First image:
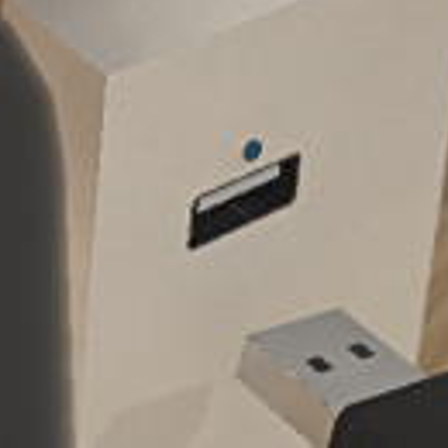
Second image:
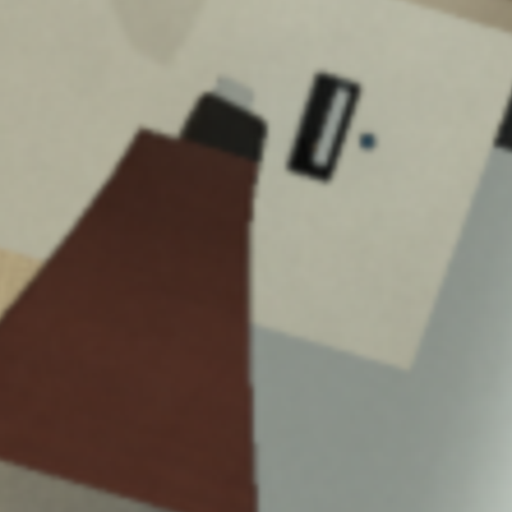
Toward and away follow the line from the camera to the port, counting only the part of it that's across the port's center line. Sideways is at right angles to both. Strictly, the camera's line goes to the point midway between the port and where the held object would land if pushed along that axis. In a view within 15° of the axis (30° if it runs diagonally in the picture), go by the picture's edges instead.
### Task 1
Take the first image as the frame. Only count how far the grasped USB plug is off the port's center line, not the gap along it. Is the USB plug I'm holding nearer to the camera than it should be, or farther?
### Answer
It's farther than it should be.
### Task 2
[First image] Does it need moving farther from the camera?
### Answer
No.
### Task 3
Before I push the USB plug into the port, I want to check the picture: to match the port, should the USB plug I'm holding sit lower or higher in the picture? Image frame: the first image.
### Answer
higher
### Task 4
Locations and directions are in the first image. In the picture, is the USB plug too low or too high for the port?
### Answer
It's too low in the picture.
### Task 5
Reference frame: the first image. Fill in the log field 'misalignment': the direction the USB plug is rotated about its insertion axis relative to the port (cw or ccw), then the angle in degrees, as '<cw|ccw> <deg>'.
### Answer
cw 11
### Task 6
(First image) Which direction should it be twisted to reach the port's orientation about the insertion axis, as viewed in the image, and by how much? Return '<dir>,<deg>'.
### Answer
counterclockwise,11
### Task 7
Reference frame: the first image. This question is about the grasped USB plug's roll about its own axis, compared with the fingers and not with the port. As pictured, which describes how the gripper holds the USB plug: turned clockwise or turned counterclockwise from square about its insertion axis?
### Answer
It's held turned clockwise from square.
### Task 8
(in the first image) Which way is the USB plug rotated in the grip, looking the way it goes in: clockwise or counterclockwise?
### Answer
clockwise
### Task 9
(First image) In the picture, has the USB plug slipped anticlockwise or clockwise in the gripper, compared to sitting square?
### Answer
clockwise
